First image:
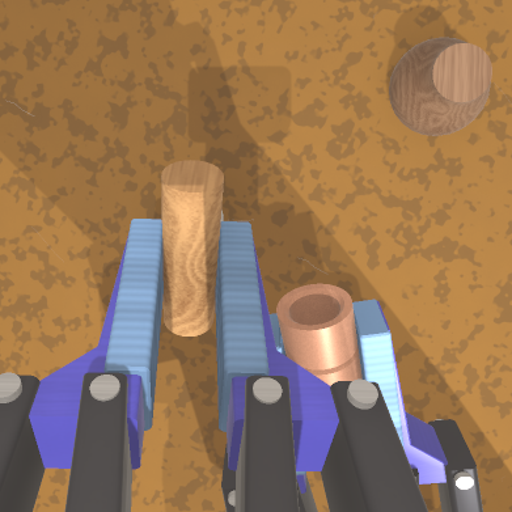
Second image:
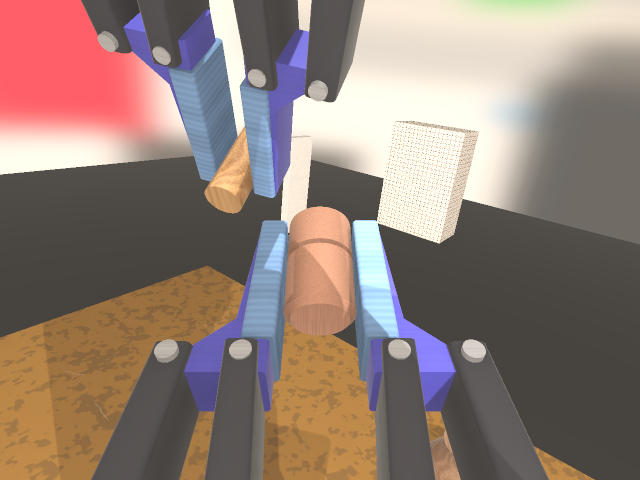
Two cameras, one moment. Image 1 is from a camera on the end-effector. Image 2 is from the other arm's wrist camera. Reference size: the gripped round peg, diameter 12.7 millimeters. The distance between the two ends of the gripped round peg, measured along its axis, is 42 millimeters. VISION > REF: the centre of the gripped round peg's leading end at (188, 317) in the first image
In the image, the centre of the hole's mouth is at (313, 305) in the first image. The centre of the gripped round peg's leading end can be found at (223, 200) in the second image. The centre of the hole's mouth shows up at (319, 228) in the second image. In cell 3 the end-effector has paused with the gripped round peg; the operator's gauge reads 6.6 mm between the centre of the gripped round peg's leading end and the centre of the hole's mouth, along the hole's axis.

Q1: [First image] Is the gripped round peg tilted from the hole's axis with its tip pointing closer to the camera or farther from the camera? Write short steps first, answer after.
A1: If it were straight, the gripped round peg would be seen about 55° from end-on
It's seen about 43° from end-on
Its rear end leans 55 - 43 = 12° closer to the camera, so its tip points farther from the camera
Final answer: Farther
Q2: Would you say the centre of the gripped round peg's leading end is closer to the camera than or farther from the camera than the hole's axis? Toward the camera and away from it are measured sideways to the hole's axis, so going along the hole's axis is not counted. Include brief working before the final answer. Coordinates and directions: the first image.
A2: The first image: tip at (188, 317), hole at (313, 305)
The second image: tip at (223, 200), hole at (319, 228)
Let g be the gap along the axis, d the offset away from the first image's camera, and s the offset to the right in the first image
s ≈ -31.8 mm
In the first image it looks 1.7 mm out along the axis: 0.8 g + 0.6 d + 0.09 s = 1.7
In the second image it looks 9.2 mm out along the axis: 0.72 g - 0.69 d - 0.11 s = 9.2
Solving: g = 6.7 mm, d = -1.3 mm
Final answer: Closer
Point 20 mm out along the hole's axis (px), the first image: (302, 239)
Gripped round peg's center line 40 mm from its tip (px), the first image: (192, 182)
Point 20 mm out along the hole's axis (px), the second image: (319, 188)
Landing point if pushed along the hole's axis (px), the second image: (219, 214)
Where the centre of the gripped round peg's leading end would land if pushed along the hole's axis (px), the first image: (195, 337)
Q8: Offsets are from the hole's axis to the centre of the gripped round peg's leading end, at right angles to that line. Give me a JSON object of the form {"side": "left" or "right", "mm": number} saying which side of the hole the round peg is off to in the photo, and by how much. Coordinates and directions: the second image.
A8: {"side": "left", "mm": 31.8}
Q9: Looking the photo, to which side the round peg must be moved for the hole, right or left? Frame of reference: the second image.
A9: Right
